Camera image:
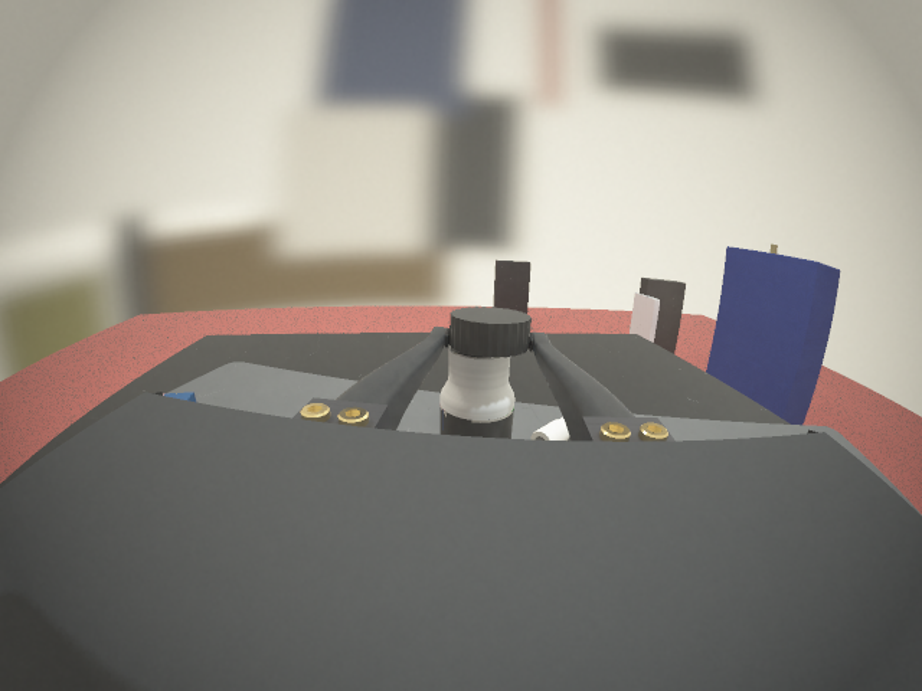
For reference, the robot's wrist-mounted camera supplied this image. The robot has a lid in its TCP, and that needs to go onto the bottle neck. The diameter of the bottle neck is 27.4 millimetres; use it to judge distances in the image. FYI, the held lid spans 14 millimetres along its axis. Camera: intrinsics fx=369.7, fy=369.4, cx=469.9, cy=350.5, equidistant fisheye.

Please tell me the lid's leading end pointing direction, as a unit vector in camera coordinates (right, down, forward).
[-0.05, 0.95, 0.30]
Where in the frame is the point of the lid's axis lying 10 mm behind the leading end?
(490, 322)
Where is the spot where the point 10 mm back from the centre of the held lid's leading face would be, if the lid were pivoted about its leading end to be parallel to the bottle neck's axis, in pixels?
(490, 322)
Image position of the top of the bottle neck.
(479, 347)
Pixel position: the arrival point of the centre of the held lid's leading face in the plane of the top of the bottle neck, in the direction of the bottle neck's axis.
(488, 348)
